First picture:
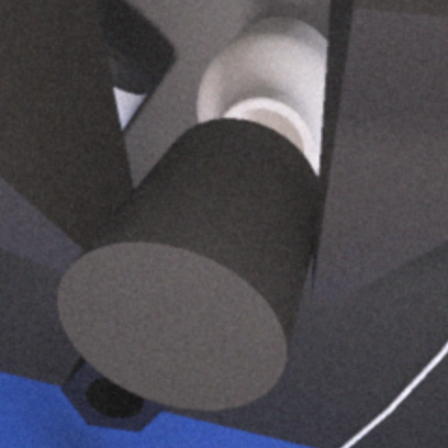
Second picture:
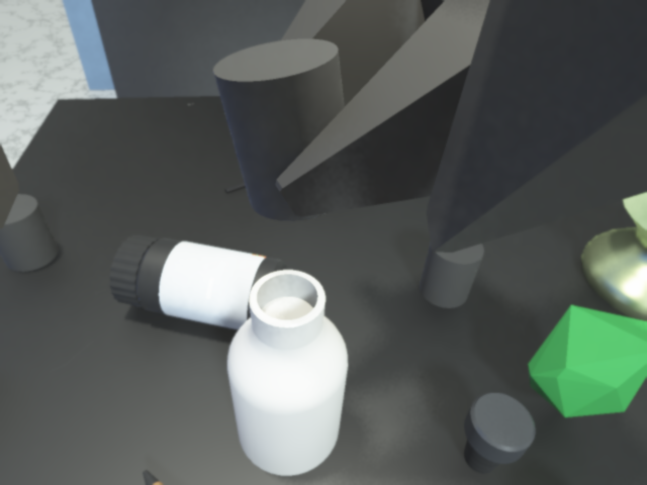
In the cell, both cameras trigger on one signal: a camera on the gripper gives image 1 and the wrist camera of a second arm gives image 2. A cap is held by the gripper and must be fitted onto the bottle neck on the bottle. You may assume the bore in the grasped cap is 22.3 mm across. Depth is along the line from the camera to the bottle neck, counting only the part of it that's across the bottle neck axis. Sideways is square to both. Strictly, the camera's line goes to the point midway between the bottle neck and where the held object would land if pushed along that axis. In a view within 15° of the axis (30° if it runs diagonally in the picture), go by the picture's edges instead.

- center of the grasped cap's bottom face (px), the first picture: [243, 196]
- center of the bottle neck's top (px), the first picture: [263, 151]
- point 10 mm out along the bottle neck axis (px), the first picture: [258, 166]
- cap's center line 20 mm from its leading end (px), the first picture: [203, 276]
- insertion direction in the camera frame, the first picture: [-0.03, -0.54, 0.84]
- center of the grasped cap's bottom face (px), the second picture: [301, 191]
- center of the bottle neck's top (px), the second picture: [287, 295]
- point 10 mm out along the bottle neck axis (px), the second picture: [287, 271]
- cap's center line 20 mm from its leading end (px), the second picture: [285, 111]
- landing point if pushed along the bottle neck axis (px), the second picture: [299, 291]
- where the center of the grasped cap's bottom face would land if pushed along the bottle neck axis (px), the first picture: [262, 132]
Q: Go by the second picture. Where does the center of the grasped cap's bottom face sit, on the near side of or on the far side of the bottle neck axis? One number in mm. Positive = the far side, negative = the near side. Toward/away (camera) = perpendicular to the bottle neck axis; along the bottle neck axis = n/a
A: 1.6
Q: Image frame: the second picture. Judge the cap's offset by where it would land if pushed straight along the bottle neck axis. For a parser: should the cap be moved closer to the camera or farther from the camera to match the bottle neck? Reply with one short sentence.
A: It should be moved closer to the camera.
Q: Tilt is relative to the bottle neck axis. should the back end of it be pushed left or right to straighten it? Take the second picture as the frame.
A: right
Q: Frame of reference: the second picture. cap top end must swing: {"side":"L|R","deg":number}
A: {"side":"R","deg":10}
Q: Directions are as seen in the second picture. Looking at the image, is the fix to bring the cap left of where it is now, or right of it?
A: The fix is to bring it left.
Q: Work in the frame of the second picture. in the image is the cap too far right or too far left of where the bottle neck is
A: too far right
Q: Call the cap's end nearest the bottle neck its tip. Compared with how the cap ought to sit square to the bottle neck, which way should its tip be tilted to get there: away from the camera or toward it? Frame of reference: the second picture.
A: Away from the camera
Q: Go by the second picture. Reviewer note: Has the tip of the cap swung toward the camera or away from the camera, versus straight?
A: The tip has swung 4° toward the camera.
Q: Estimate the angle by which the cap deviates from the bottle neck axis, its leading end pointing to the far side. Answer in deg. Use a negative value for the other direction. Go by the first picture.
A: -10
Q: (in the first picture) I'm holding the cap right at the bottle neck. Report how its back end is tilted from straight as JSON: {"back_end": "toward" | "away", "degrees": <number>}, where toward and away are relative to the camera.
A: {"back_end": "away", "degrees": 10}
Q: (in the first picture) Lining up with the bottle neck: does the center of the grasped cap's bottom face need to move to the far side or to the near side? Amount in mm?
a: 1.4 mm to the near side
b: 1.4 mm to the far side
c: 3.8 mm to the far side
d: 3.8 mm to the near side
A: c
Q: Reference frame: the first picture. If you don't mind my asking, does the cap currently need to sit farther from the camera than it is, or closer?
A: farther
